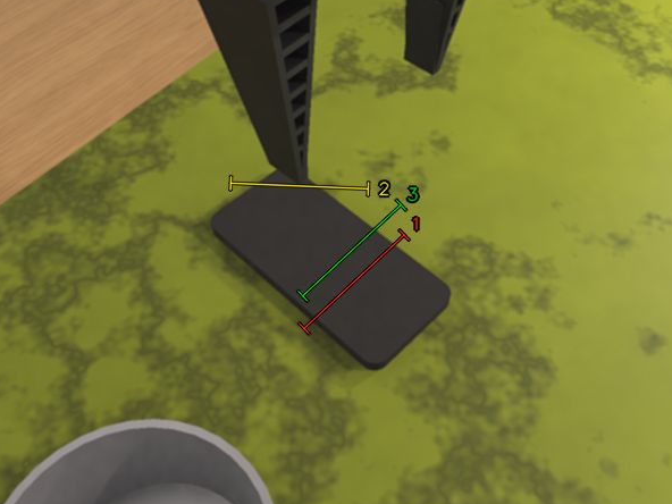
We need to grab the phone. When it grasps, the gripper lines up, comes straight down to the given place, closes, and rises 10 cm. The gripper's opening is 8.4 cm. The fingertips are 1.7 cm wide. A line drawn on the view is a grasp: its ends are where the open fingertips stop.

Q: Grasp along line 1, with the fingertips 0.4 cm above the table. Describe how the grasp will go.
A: It's held firmly, and lifts cleanly.
